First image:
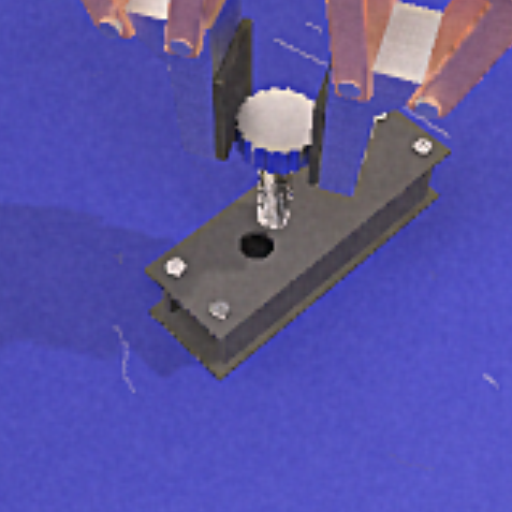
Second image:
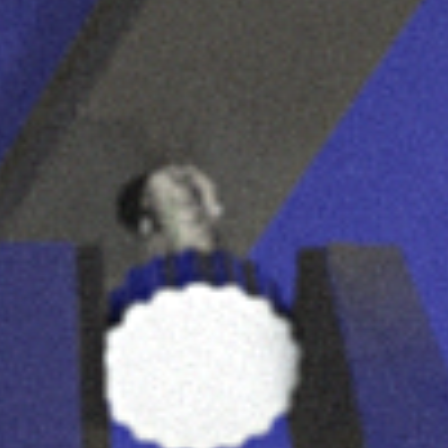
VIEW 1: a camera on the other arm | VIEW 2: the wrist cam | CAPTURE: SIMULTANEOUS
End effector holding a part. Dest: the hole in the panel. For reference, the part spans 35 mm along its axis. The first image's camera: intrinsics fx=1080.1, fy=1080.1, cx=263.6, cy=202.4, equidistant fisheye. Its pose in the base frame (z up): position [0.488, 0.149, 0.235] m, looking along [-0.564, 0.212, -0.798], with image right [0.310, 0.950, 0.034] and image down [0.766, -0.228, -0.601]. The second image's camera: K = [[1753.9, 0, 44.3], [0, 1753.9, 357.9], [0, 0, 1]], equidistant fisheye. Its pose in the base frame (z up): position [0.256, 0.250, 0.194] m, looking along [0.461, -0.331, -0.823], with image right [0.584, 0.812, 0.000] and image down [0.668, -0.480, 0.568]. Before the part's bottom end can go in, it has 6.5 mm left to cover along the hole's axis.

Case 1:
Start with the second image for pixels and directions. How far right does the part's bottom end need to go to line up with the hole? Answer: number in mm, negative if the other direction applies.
-3

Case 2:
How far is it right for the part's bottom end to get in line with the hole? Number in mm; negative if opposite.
-3

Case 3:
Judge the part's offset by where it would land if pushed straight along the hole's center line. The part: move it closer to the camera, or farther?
Farther
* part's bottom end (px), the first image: (273, 216)
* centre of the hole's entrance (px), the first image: (256, 245)
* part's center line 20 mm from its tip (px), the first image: (276, 163)
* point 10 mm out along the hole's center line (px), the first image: (257, 221)
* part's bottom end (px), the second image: (178, 195)
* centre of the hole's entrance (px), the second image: (152, 205)
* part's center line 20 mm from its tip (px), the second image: (190, 288)
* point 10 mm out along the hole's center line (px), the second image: (157, 249)
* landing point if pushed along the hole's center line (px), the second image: (175, 167)
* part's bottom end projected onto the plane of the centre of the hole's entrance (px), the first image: (272, 231)
